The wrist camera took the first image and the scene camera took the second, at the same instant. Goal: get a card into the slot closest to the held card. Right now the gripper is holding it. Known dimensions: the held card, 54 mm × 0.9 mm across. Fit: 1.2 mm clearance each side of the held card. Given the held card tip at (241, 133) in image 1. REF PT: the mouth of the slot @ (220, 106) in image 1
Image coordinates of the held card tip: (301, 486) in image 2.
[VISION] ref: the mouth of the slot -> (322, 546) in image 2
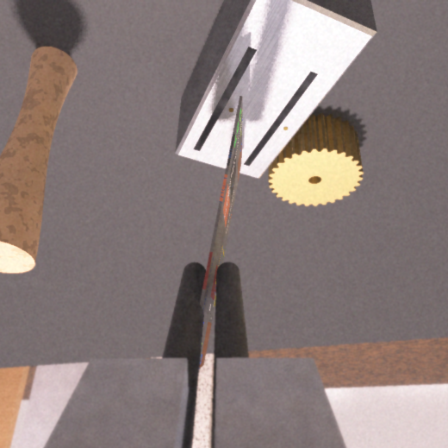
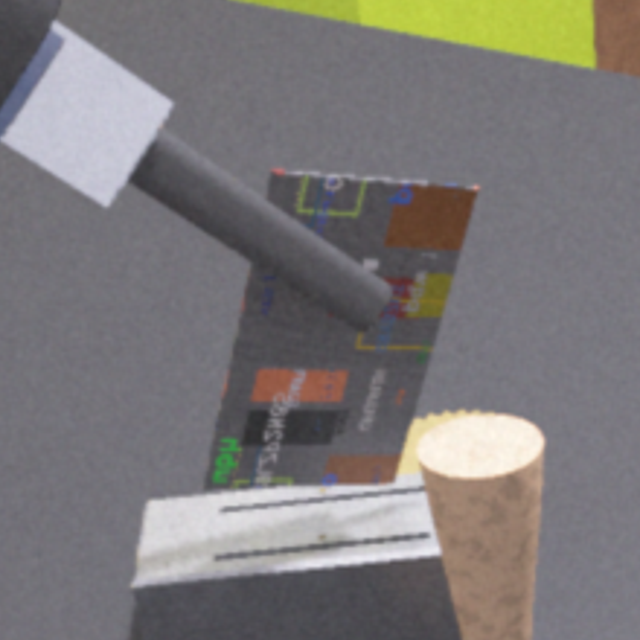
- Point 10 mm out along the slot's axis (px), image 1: (219, 125)
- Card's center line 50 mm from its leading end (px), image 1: (216, 266)
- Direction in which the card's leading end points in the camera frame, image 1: [0.18, -0.97, 0.18]
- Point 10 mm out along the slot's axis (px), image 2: (317, 513)
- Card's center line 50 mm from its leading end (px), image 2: (344, 315)
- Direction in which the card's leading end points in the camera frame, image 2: [-0.28, 0.81, 0.51]
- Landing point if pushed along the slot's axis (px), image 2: (308, 533)
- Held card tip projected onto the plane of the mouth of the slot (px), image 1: (241, 105)
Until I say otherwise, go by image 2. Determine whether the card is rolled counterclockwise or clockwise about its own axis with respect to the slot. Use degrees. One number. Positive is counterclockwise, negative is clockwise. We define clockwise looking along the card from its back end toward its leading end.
23
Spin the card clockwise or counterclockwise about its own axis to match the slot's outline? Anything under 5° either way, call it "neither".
Clockwise
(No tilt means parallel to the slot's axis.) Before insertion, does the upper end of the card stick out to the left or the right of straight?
right
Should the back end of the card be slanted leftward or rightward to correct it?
It should be slanted leftward.
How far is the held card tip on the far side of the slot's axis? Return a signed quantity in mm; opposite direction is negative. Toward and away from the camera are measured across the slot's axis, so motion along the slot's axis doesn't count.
7
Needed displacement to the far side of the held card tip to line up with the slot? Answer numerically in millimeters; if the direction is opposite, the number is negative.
-7
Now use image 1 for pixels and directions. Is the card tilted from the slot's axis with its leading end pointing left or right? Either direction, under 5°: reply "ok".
Right
